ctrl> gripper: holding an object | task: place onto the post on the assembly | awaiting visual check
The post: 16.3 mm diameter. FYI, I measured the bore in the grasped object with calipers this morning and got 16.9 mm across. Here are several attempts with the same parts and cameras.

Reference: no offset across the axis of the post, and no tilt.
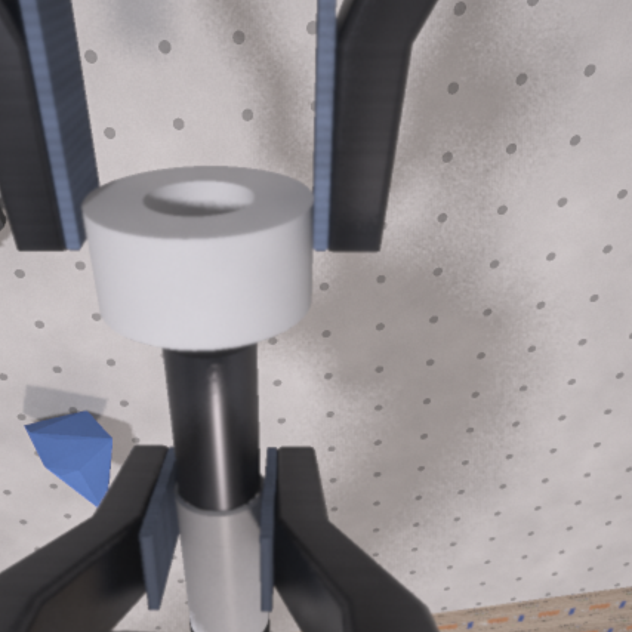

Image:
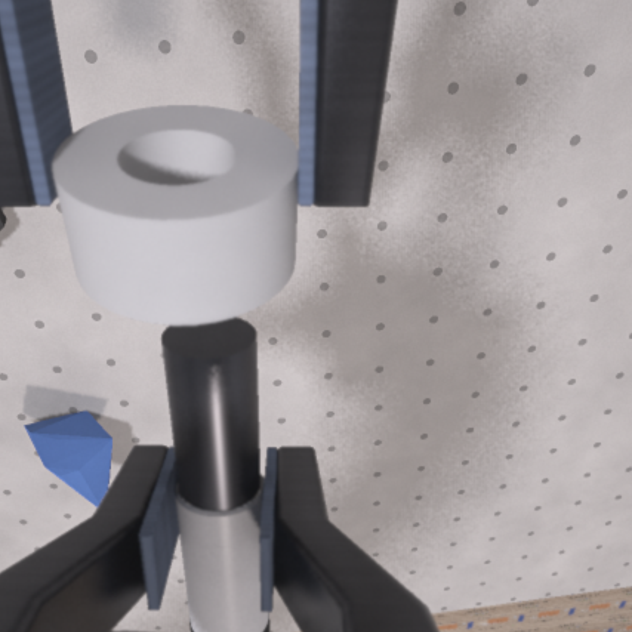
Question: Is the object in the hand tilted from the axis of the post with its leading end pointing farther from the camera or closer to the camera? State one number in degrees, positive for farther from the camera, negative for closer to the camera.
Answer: +11

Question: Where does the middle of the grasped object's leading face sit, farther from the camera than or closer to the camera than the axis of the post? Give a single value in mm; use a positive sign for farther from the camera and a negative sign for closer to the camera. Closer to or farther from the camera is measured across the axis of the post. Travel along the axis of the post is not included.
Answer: 0
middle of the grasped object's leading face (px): x=186, y=259
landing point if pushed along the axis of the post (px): x=193, y=335

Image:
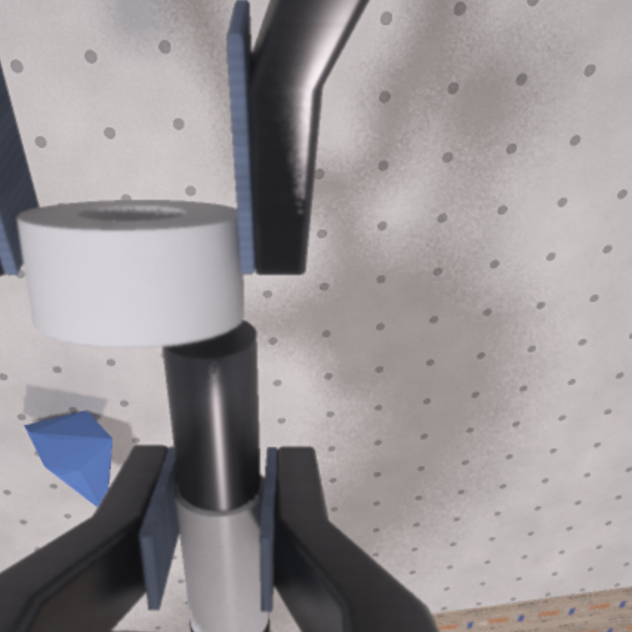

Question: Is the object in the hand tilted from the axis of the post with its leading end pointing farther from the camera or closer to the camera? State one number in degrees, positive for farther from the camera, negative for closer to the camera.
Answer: -10

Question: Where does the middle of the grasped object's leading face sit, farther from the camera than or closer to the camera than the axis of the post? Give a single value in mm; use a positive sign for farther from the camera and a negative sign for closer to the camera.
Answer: +2
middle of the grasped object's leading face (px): x=141, y=317
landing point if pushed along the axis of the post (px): x=143, y=335

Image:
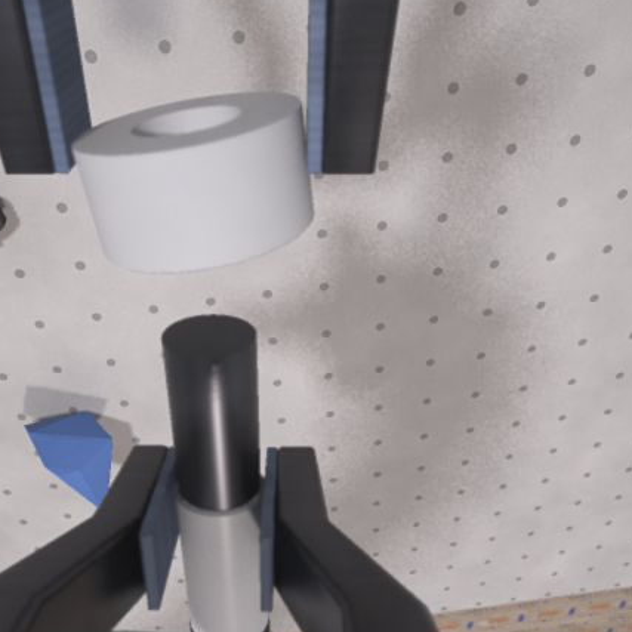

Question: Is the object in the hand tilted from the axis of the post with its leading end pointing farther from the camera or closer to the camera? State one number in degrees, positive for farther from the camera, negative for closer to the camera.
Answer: -1

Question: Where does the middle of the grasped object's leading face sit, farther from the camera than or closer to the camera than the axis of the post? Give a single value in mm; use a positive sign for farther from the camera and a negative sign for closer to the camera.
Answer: +5
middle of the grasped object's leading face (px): x=208, y=230
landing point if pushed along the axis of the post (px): x=214, y=320

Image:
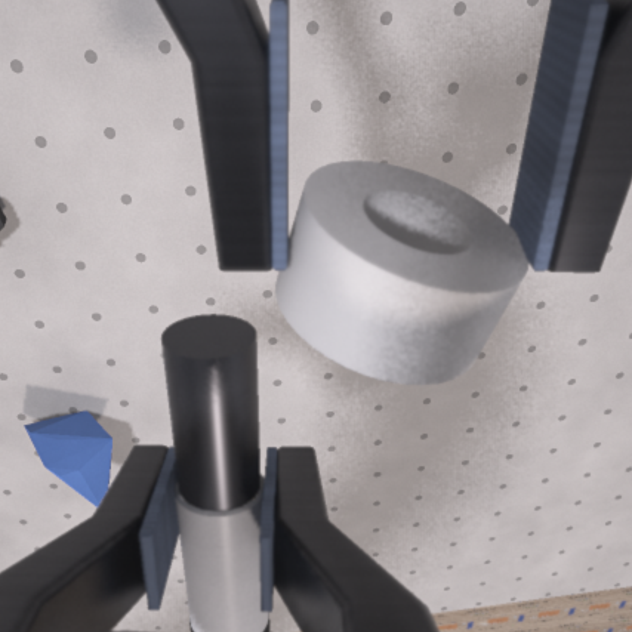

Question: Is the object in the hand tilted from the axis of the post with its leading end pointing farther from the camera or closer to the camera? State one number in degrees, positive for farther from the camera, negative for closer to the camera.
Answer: +9

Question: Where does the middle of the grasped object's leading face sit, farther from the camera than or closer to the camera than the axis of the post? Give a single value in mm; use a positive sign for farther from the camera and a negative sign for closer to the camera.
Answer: -3
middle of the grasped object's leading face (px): x=378, y=313
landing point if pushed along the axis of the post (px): x=375, y=342

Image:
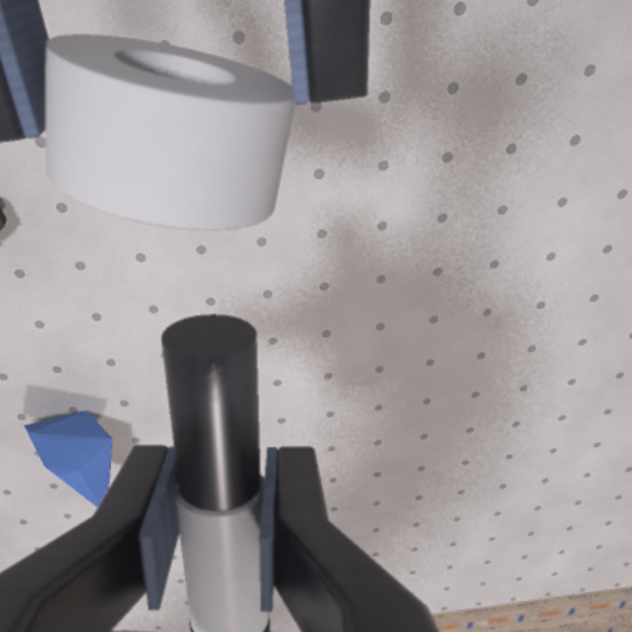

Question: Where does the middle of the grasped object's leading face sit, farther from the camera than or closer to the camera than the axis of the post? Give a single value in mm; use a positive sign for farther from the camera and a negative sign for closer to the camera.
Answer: +4
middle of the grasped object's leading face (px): x=164, y=186
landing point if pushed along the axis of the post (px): x=178, y=327

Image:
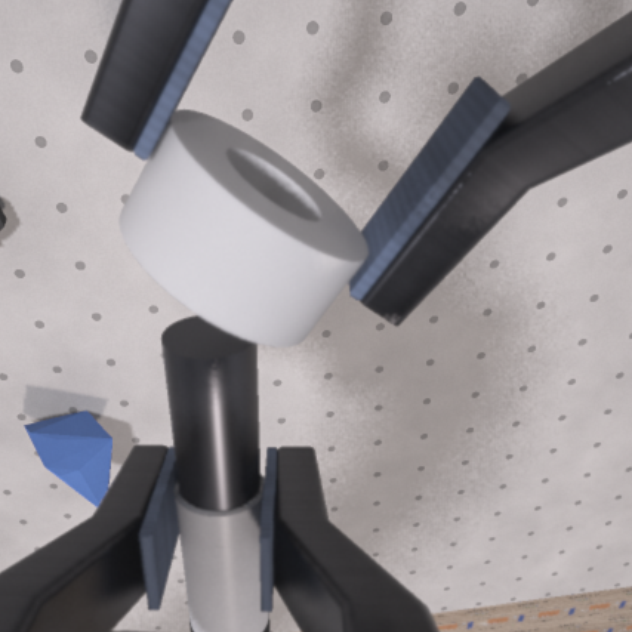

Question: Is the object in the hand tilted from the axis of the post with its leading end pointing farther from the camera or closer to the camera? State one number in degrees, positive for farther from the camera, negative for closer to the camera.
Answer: +5

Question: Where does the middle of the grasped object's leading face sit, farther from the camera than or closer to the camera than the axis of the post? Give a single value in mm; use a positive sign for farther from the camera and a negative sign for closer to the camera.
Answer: -1
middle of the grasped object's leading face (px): x=218, y=273
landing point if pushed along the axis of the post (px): x=222, y=336

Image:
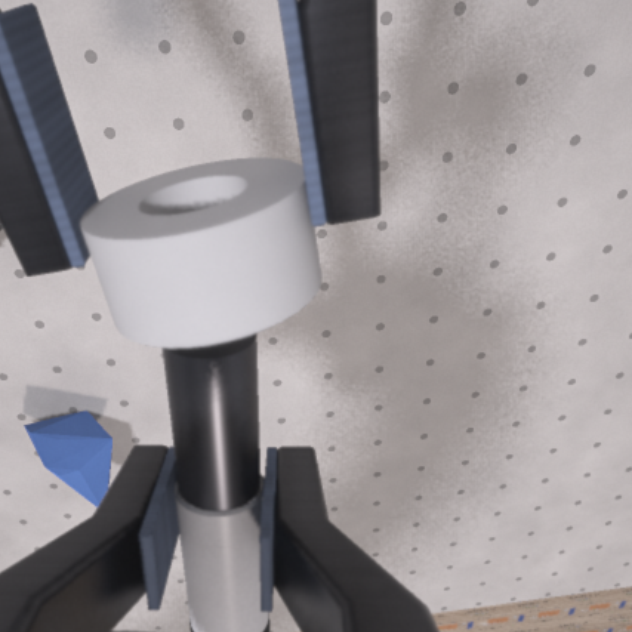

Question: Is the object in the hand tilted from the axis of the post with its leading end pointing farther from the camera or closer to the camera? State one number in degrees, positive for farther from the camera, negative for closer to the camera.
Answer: -2

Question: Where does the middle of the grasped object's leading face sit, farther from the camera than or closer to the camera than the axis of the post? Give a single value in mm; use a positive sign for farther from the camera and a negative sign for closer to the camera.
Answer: 0
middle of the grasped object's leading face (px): x=217, y=296
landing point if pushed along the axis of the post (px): x=220, y=335
